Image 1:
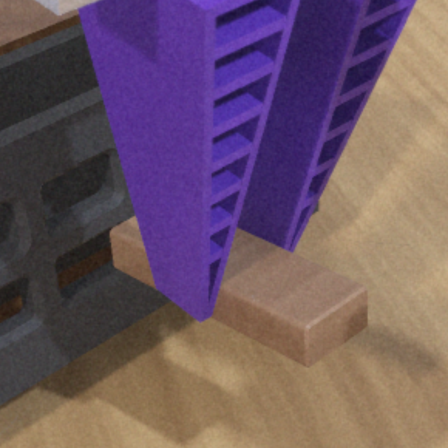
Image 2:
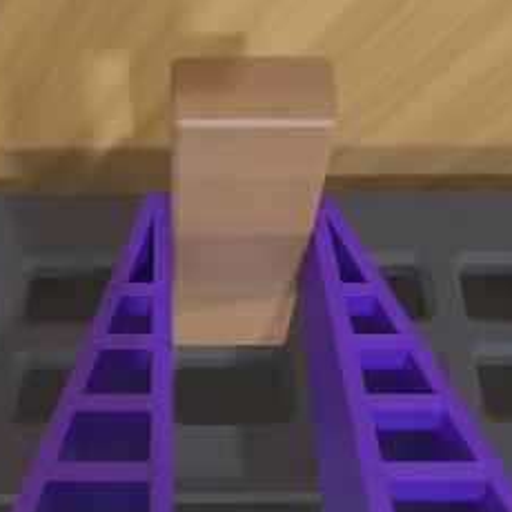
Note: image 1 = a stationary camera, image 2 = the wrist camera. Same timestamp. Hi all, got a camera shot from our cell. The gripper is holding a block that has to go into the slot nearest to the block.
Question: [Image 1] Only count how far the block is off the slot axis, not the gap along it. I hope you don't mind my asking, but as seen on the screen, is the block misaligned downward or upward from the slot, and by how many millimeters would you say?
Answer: Downward, 3 mm
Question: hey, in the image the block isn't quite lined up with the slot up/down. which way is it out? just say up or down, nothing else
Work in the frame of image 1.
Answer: down
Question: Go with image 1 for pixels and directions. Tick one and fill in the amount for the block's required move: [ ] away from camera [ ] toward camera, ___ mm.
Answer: Toward camera, 4 mm
